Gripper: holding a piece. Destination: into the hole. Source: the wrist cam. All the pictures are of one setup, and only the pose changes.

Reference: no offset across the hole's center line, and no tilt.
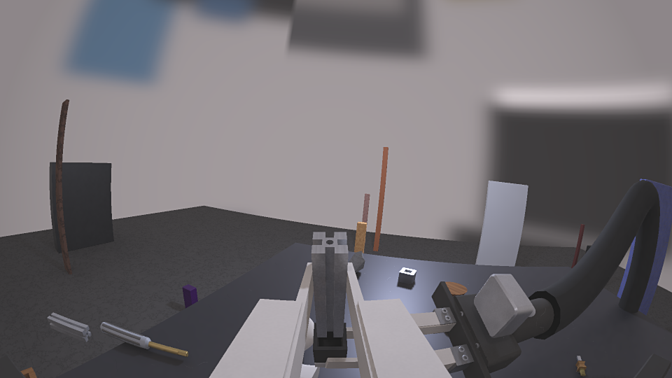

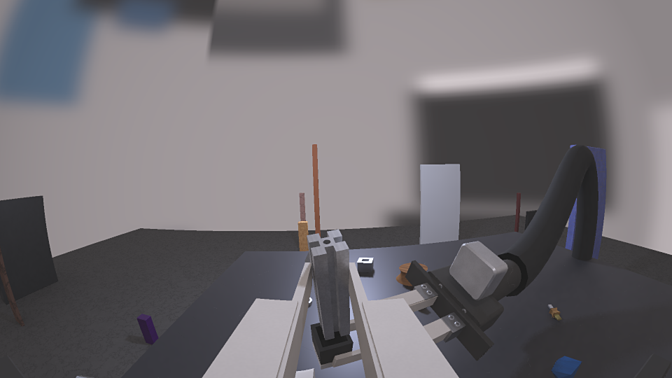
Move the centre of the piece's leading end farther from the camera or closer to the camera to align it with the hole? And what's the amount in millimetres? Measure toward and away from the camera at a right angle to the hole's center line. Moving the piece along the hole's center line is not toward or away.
1 mm closer
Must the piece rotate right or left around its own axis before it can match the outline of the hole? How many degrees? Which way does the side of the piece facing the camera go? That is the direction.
3 degrees right
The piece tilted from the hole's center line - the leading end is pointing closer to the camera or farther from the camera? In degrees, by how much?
0 degrees
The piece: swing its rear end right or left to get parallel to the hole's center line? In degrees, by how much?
3 degrees right

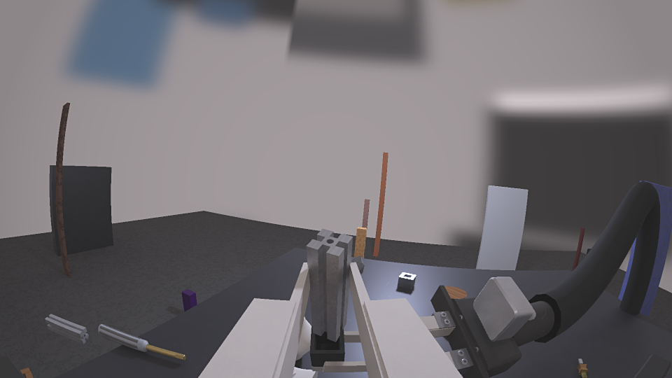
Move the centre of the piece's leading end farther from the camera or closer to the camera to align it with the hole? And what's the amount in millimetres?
1 mm closer
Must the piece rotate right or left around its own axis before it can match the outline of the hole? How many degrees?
26 degrees right
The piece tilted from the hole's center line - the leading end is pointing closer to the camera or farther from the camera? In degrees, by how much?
0 degrees
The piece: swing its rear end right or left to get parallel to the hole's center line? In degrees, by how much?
0 degrees

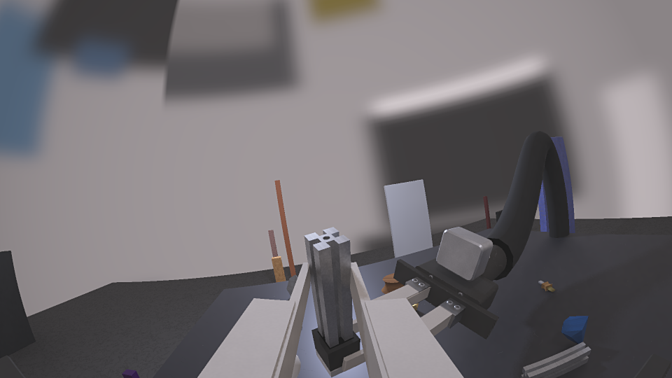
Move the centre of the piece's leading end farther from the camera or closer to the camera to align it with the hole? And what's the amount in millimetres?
0 mm
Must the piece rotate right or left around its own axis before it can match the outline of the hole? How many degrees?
0 degrees
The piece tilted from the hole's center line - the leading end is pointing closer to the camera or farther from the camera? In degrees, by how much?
0 degrees
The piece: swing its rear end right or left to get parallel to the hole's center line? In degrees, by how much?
0 degrees
